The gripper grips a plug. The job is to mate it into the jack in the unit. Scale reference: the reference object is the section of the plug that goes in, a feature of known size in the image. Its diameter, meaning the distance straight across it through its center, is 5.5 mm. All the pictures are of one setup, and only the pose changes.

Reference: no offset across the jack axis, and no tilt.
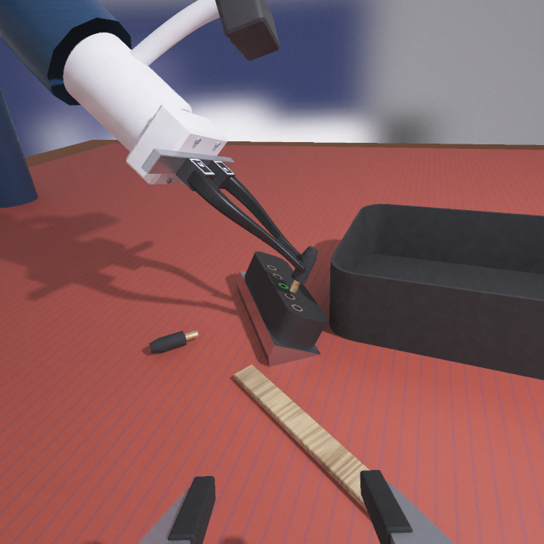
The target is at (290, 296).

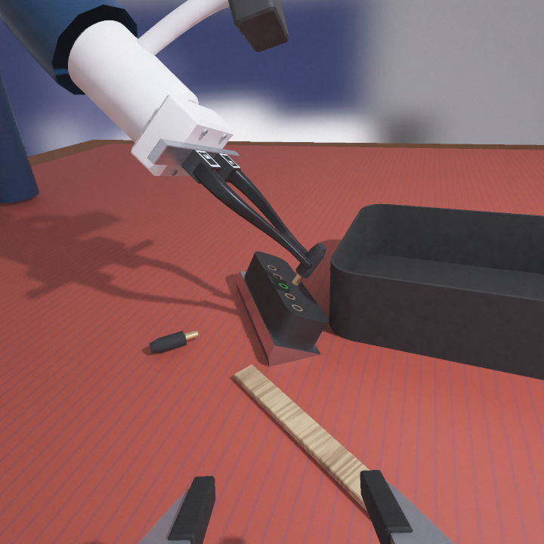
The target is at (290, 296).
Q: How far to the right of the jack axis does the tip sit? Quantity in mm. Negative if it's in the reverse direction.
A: -1.0
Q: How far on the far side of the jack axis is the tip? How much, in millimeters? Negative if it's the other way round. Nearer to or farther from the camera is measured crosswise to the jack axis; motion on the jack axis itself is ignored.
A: 1.2
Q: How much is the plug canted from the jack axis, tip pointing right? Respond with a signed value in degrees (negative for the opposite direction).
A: -9
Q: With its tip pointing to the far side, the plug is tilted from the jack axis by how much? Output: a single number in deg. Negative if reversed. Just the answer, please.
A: 9
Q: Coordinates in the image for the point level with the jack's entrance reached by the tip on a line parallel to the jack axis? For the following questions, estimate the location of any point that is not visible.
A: (289, 295)

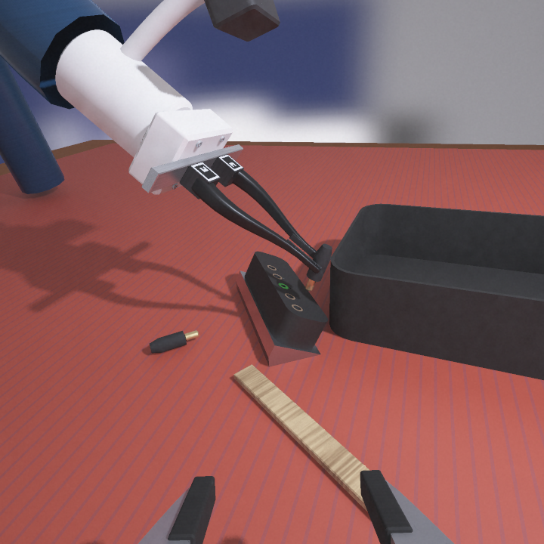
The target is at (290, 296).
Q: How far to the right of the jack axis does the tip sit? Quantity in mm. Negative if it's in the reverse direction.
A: 9.7
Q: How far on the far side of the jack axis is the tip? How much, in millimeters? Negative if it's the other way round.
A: -0.7
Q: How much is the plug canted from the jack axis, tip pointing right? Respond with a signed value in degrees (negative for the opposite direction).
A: 3
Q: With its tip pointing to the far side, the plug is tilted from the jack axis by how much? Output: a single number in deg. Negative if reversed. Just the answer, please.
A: 11
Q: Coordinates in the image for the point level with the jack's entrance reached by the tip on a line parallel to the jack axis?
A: (301, 302)

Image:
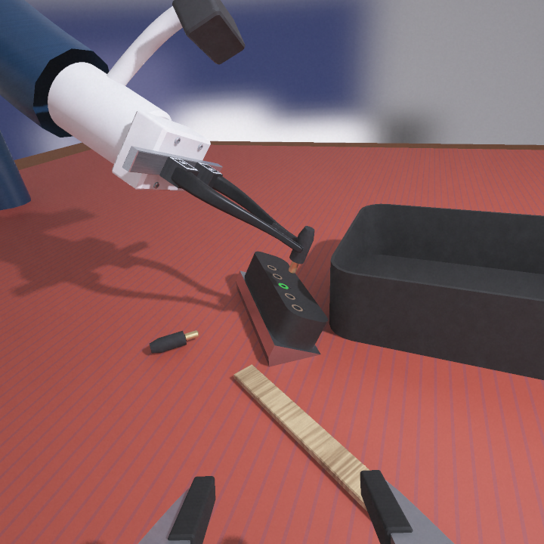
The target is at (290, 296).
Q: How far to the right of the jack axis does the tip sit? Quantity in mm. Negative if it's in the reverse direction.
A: -6.8
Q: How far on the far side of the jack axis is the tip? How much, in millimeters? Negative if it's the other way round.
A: 0.8
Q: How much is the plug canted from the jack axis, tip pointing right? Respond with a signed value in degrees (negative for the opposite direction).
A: 2
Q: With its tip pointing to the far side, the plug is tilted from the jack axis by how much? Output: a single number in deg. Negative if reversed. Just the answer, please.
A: 11
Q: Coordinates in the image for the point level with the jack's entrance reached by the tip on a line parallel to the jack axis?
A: (281, 292)

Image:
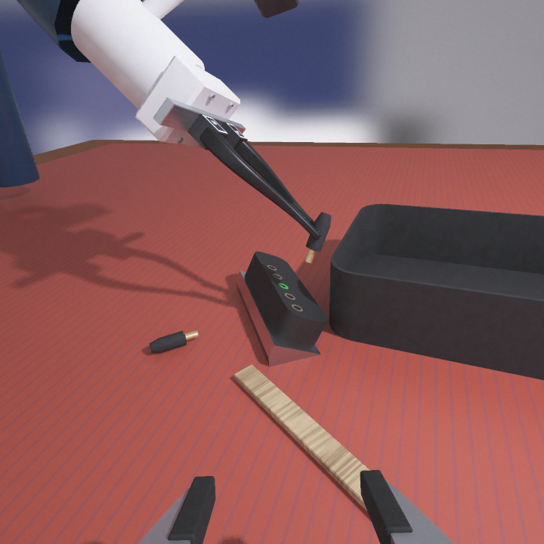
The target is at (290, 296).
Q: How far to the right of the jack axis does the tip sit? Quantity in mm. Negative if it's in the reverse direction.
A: 0.8
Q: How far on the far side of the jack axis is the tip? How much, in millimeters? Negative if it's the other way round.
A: -3.1
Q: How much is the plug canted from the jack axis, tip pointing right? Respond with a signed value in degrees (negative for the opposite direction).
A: 5
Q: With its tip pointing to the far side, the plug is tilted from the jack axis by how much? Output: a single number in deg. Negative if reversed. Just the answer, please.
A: -1
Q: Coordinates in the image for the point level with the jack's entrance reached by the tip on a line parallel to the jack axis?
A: (290, 298)

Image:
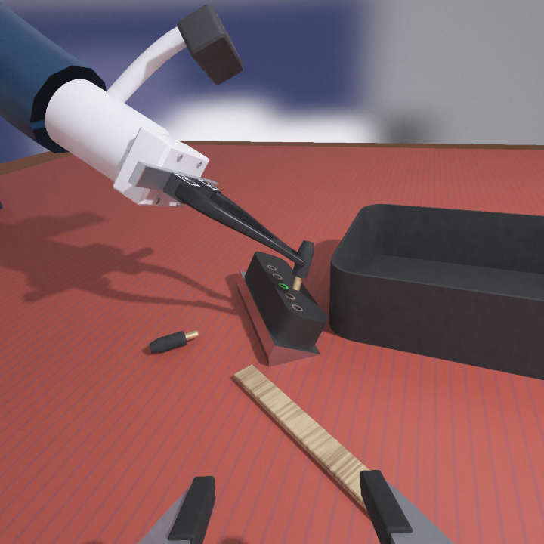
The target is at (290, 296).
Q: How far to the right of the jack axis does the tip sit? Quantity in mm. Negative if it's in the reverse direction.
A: 1.7
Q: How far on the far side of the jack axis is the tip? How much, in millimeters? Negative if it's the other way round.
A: -3.9
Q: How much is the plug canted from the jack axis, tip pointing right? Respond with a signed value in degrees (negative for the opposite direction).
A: 11
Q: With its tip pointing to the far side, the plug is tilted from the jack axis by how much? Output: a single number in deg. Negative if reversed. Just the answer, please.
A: -7
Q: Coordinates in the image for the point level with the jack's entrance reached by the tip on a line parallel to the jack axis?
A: (291, 299)

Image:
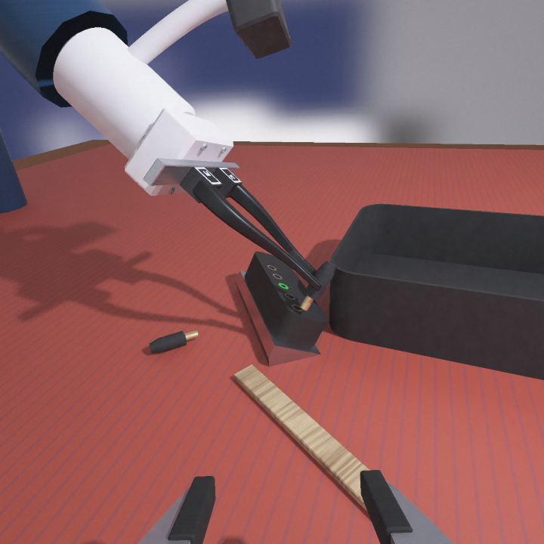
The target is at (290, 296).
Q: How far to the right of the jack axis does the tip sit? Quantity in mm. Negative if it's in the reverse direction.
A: 12.4
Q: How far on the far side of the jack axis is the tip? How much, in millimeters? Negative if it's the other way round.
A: -23.2
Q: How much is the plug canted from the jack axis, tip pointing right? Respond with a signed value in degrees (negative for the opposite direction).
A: -5
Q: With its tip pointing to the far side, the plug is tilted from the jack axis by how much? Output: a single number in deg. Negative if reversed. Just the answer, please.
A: -7
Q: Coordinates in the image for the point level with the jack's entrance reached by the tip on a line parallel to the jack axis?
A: (300, 315)

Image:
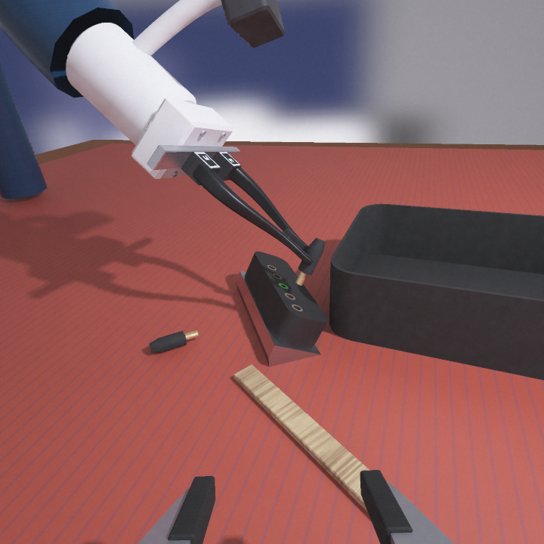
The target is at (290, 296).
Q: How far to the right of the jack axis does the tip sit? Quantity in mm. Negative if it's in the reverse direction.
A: 1.8
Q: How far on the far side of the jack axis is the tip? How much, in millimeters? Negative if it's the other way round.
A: 1.6
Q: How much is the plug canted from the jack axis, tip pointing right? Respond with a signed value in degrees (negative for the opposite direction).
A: 0
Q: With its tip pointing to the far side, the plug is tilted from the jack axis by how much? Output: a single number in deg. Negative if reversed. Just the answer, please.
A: -4
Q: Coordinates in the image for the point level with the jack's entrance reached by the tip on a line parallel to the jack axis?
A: (292, 296)
